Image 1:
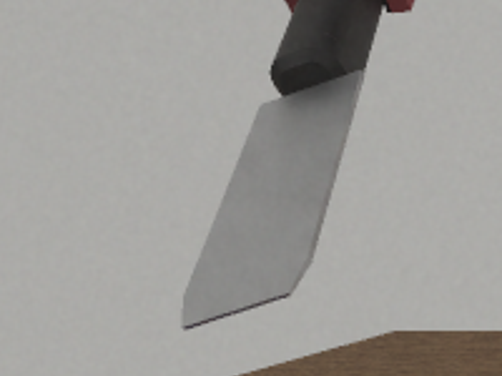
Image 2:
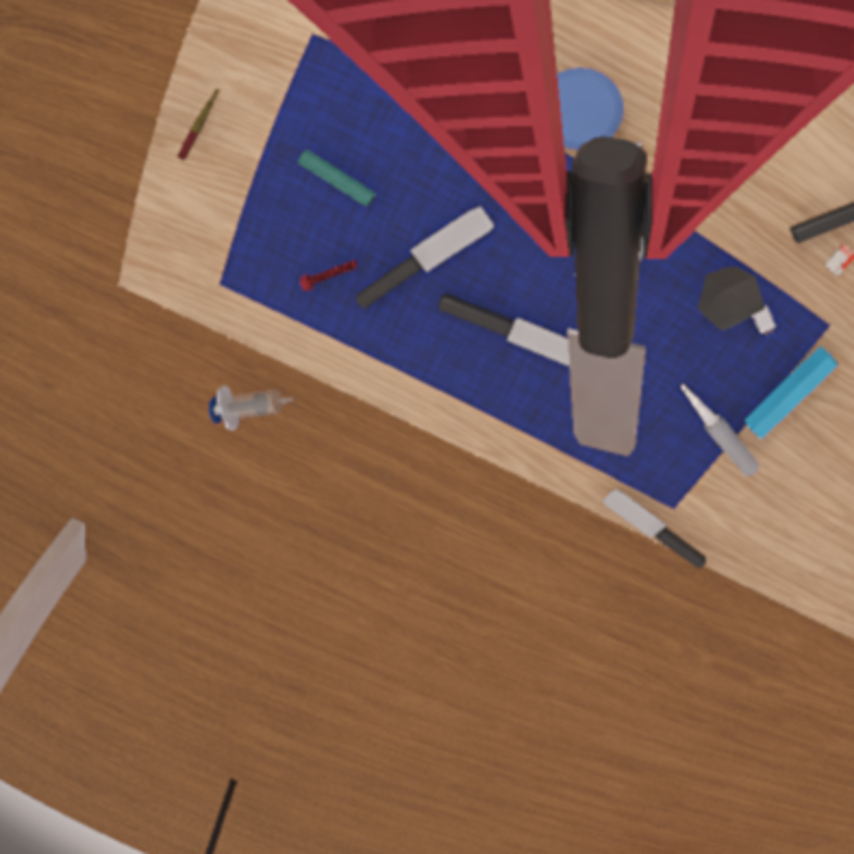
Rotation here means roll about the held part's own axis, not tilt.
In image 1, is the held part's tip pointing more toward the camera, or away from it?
toward

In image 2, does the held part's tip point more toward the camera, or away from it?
away

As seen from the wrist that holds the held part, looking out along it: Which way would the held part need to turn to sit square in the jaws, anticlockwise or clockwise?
anticlockwise

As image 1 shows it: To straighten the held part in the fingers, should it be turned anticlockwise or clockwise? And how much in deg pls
clockwise, 14°

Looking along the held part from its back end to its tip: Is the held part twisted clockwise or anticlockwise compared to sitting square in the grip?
clockwise
